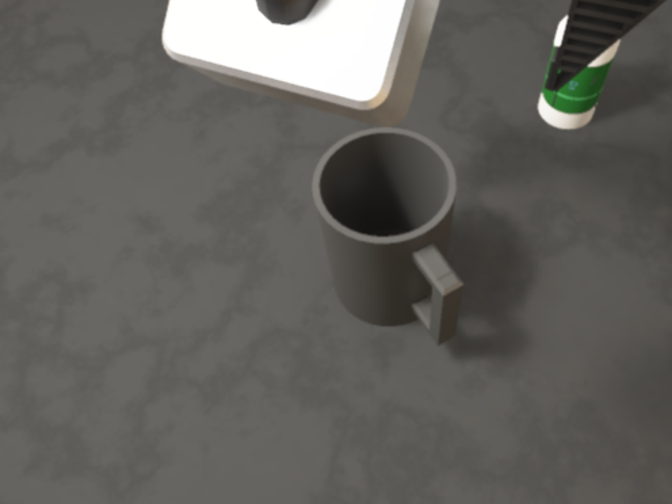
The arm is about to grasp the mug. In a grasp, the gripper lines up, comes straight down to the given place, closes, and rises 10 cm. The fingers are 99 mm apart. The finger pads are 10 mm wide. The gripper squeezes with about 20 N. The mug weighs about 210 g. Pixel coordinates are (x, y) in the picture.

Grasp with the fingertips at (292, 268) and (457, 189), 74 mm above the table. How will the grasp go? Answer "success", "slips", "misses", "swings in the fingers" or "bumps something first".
success
